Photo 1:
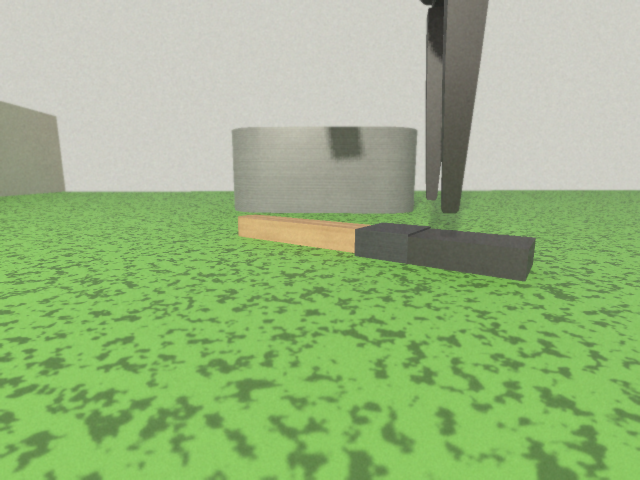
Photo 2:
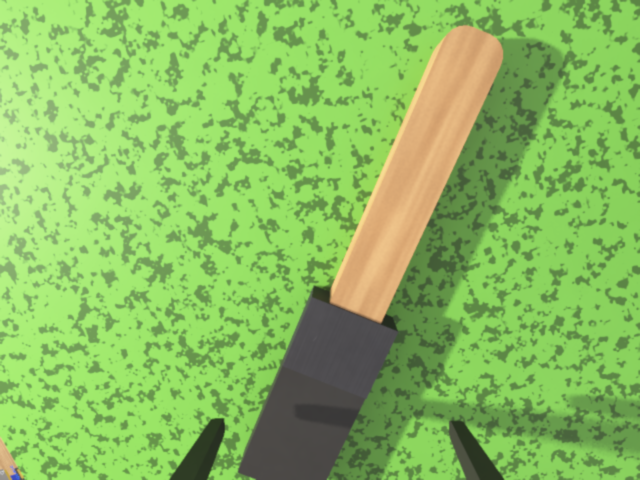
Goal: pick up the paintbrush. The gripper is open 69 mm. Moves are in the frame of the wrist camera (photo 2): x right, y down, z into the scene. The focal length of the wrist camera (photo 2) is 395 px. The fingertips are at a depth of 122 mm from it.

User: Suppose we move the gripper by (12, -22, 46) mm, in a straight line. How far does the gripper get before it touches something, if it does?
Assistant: About 26 mm

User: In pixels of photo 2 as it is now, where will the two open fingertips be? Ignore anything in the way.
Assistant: (278, 322) and (441, 322)

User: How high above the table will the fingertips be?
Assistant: -25 mm
